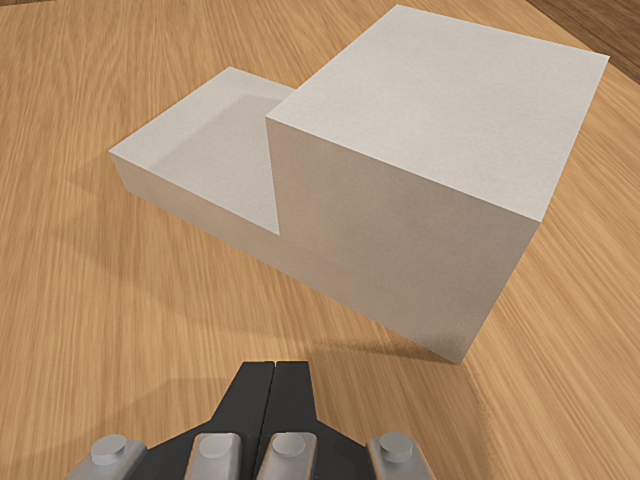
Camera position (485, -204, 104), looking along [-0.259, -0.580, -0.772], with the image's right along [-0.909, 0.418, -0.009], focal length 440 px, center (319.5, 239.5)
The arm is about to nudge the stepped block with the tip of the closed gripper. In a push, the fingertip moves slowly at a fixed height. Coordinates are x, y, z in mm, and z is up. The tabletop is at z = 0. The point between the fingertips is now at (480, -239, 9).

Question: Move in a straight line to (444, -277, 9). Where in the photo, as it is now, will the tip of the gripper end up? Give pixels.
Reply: (347, 224)

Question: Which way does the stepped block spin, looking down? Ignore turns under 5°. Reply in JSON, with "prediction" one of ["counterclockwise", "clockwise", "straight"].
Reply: {"prediction": "straight"}
